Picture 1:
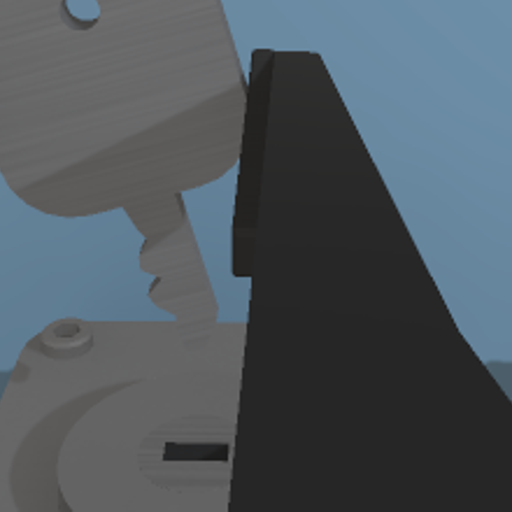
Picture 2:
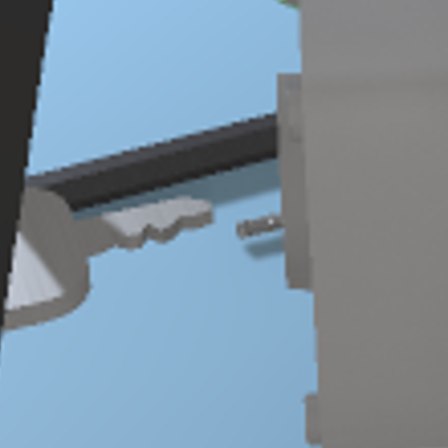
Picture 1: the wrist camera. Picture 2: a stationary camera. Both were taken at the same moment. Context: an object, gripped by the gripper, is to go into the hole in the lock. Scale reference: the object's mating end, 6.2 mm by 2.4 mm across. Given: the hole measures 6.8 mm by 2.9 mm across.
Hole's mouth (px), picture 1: [196, 452]
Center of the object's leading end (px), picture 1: [197, 344]
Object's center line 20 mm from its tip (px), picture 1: [140, 176]
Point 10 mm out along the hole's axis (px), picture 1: [194, 366]
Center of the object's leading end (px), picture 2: [211, 212]
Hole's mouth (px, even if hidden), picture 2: [282, 181]
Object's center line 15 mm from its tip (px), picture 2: [101, 236]
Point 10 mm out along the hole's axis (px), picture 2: [207, 185]
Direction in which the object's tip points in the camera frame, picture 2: [0.94, -0.17, 0.29]
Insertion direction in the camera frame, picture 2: [1.00, -0.05, 0.05]
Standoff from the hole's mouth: 9.8 mm
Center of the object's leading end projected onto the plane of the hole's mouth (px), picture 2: [284, 208]
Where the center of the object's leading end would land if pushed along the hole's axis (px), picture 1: [199, 425]

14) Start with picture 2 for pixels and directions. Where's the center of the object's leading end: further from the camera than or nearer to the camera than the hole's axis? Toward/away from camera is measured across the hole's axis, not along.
Further

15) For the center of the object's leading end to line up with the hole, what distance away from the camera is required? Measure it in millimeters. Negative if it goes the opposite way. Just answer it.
-2.4

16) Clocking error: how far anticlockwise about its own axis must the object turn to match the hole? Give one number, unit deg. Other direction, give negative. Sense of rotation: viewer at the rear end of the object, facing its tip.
0

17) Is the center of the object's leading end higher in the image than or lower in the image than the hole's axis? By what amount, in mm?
3.6 mm lower

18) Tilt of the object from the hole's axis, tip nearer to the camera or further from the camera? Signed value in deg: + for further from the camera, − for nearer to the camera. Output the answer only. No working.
13

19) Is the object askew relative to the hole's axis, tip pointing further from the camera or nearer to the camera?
Further

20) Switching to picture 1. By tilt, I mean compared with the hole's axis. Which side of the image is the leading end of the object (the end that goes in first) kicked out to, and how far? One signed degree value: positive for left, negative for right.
-16°

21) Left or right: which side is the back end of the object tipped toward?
Left
